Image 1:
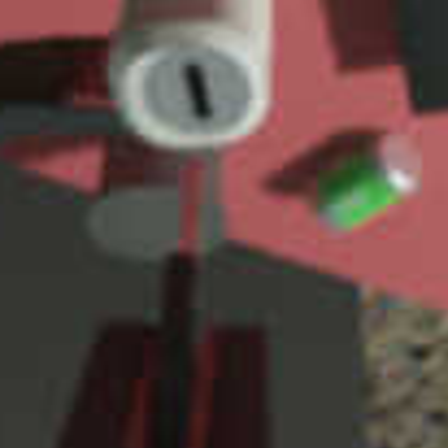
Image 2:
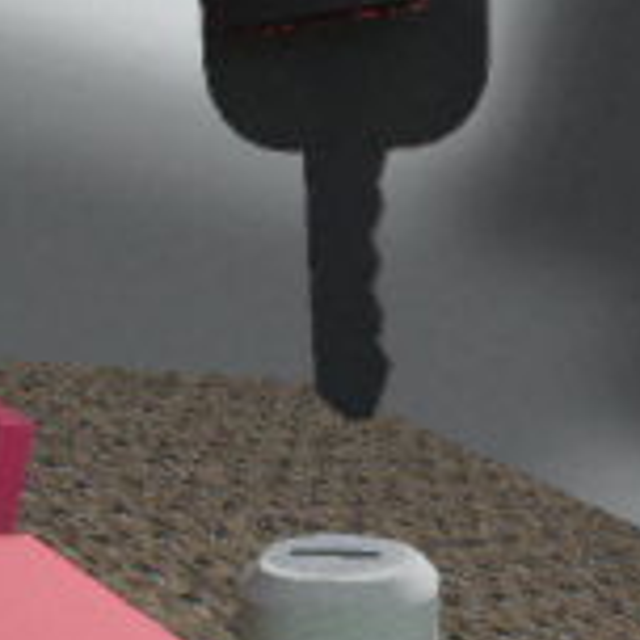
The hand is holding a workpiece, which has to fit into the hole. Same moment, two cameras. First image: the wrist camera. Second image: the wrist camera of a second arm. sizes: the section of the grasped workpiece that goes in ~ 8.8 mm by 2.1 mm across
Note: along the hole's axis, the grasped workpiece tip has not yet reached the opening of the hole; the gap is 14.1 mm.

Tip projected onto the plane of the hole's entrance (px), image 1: (201, 106)
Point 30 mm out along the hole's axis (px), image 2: (336, 259)
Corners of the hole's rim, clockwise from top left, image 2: (291, 549), (381, 551), (379, 558), (288, 556)
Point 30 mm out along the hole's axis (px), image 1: (181, 246)
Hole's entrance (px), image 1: (197, 91)
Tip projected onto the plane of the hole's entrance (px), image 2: (359, 554)
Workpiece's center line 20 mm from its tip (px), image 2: (352, 217)
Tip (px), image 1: (194, 174)
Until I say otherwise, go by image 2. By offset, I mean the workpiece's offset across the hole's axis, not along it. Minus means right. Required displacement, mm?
2 mm
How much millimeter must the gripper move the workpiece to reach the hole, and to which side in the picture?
2 mm to the left
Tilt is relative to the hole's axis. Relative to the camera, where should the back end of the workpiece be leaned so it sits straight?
Toward the camera
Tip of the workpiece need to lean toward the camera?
No
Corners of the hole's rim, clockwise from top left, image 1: (180, 64), (200, 62), (213, 118), (194, 120)
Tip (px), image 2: (360, 419)
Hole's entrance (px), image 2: (335, 553)
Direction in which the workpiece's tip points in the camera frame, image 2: [0.03, 0.98, 0.18]
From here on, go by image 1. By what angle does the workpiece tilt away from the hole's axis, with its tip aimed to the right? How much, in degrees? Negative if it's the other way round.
-1
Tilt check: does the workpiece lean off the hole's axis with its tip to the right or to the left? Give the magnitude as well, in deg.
1° left
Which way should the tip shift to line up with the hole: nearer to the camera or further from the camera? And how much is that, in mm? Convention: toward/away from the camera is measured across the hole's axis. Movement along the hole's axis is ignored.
2 mm nearer
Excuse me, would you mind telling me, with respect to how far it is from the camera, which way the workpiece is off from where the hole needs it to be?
Too far from the camera
